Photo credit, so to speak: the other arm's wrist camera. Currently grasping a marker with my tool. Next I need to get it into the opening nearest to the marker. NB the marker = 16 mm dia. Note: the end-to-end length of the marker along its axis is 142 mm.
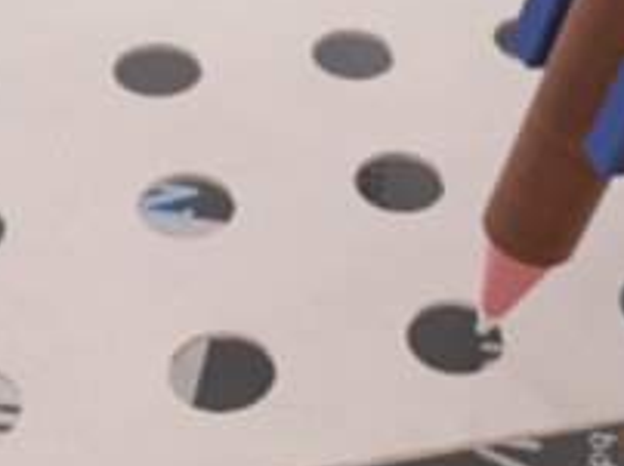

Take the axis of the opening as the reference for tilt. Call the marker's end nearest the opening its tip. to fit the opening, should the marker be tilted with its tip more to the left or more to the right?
right

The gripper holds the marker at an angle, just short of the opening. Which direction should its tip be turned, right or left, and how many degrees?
Right, 11.4 degrees

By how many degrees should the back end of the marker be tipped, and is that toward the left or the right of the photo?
11.4°, toward the left.

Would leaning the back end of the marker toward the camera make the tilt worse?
No

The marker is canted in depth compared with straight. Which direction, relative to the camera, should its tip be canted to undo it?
Away from the camera

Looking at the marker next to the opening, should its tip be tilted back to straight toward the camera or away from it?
Its tip should be tilted back away from the camera.

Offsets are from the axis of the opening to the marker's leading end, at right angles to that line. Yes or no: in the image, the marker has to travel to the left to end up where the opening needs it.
Yes

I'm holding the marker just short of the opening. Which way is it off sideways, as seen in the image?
Right.
